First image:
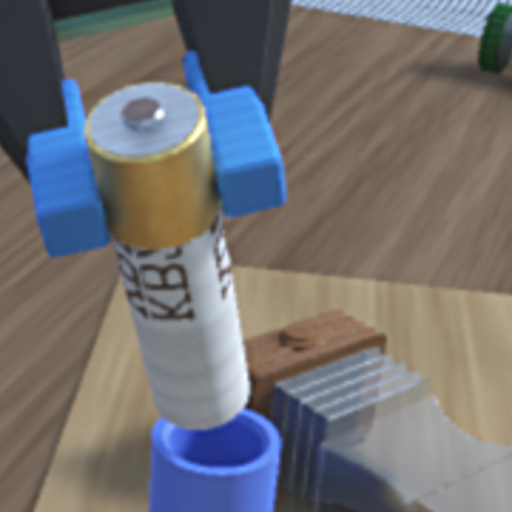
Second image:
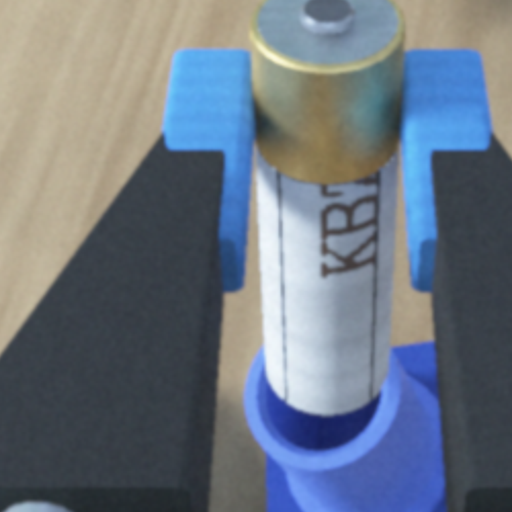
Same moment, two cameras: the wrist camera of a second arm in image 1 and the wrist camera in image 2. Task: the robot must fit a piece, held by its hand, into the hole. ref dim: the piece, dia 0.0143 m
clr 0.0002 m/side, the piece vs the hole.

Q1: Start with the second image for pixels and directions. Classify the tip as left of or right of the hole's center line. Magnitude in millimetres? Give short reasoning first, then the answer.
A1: Tip at (327, 364), hole at (321, 388)
Gap along the axis ≈ 7.8 mm
Pushed straight in, it lands at (343, 387)
Its miss has a component of 21.9 px right
Scale that way ≈ 8.01 px/mm
Offset = 21.9 / 8.01 = 2.7 mm
Answer: right, 2.7 mm

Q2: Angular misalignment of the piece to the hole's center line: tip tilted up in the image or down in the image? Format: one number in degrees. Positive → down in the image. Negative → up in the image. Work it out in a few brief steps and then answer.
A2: Tip at (327, 364)
50 mm back along its center line: (327, 20)
If it were straight, that would be at (182, 155)
The difference has a component of 139.4 px up in the image
At about 9.52 px/mm, that's 139.4 / 9.52 = 14.6 mm
Its tail end leans asin(14.6 / 50) = 17° that way, so its tip points down in the image
Answer: 17
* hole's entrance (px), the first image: (216, 437)
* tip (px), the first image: (201, 393)
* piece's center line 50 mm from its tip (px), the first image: (143, 118)
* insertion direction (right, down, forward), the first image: [-0.07, 0.81, 0.58]
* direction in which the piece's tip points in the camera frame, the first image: [0.12, 0.58, 0.81]
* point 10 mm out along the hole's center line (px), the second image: (300, 359)
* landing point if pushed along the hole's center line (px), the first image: (198, 437)
